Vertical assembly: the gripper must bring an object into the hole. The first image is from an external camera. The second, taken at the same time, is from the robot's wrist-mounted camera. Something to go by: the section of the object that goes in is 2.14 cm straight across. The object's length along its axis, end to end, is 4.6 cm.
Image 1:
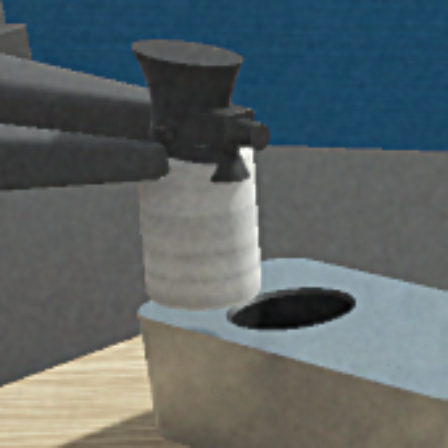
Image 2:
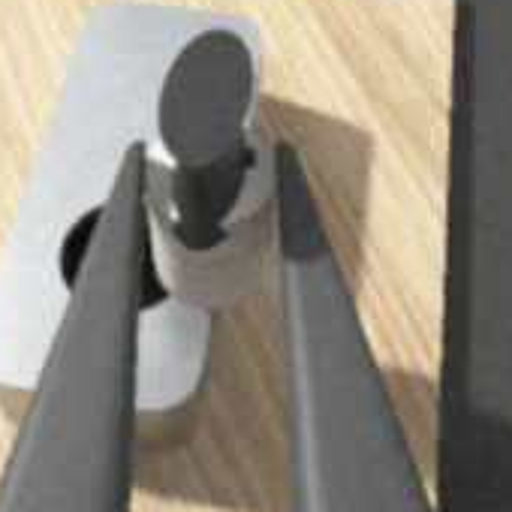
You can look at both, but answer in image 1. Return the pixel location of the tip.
(204, 292)
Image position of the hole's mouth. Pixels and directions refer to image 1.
(291, 308)
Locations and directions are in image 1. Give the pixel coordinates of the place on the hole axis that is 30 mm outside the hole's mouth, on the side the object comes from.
(272, 161)
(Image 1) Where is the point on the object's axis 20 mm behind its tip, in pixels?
(196, 191)
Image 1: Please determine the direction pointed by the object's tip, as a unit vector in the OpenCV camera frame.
[-0.02, 0.92, 0.39]
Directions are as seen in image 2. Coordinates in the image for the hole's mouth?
(124, 255)
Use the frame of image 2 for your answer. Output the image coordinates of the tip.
(214, 261)
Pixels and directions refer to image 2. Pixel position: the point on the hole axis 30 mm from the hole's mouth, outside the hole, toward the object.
(110, 170)
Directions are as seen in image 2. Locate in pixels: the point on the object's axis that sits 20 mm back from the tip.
(211, 198)
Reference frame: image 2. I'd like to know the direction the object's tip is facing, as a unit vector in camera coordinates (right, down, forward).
[0.03, 0.62, 0.78]
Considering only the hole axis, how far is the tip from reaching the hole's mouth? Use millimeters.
8.4 mm
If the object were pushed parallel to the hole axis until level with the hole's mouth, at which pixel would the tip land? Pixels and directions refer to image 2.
(214, 281)
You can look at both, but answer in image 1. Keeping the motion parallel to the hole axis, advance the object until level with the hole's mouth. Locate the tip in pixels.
(210, 333)
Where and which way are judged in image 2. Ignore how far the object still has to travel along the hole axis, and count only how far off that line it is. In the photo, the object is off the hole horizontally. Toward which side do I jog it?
The left side
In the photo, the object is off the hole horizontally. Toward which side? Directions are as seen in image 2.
The right side
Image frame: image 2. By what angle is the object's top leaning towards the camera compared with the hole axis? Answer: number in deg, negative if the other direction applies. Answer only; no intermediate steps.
-4
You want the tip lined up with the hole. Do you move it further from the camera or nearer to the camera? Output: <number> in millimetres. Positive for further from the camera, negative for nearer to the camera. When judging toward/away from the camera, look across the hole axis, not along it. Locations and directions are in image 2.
7.4
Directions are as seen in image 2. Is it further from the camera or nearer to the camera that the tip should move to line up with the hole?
Further
